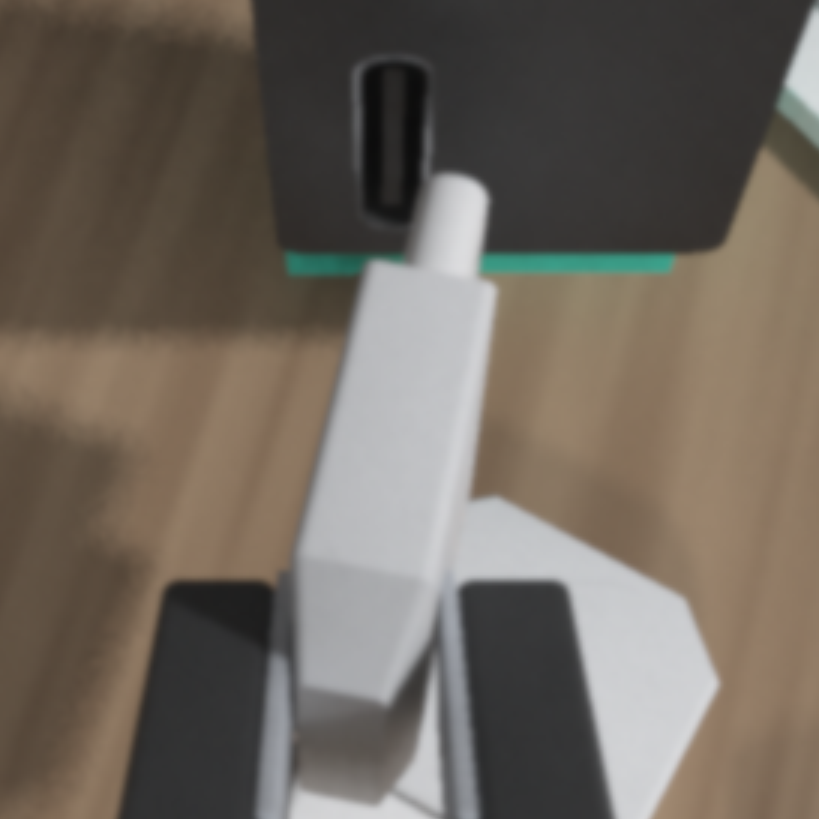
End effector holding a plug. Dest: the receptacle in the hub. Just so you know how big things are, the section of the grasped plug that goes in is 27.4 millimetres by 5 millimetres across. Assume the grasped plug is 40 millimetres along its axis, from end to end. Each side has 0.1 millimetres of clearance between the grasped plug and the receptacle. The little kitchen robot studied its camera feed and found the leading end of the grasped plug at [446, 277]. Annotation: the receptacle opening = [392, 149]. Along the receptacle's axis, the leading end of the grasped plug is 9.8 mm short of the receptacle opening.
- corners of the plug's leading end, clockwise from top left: [422, 168], [489, 180], [467, 371], [409, 361]
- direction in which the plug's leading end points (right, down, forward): [0.20, -0.83, 0.52]
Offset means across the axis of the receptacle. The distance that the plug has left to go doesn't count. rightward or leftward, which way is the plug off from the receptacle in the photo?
rightward
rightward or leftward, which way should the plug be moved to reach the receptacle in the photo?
leftward
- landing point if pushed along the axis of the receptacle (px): [444, 168]
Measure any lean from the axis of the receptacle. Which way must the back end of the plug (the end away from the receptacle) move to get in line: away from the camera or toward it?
Away from the camera
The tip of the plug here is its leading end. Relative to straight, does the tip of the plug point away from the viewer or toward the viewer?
away
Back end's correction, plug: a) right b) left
a
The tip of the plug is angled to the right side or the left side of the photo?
It is angled to the right side.
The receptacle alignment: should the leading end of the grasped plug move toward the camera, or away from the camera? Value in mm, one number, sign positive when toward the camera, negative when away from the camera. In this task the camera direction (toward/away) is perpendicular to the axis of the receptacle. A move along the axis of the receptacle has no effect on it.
3.2
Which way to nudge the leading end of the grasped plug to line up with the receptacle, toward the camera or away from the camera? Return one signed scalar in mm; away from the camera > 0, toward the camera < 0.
-3.2
